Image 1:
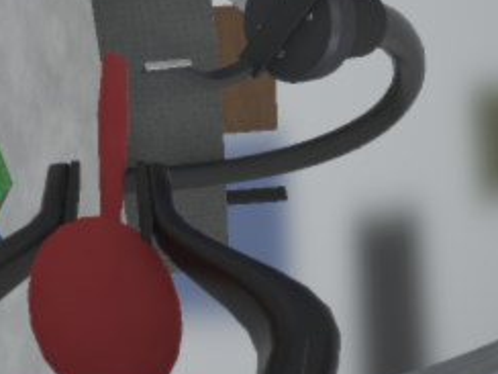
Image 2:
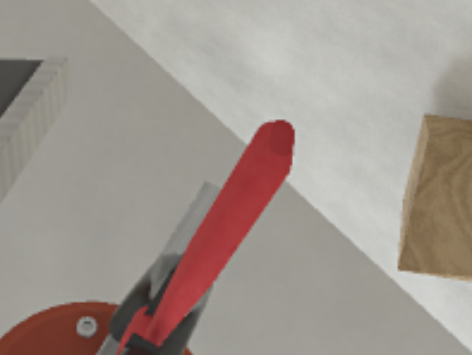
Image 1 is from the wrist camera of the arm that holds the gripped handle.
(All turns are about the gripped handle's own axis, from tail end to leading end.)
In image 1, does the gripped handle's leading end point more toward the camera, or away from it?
Away

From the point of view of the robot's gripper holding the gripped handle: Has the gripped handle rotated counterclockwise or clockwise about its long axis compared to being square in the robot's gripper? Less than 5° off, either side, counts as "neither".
Clockwise

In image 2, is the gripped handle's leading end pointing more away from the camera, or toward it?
Toward
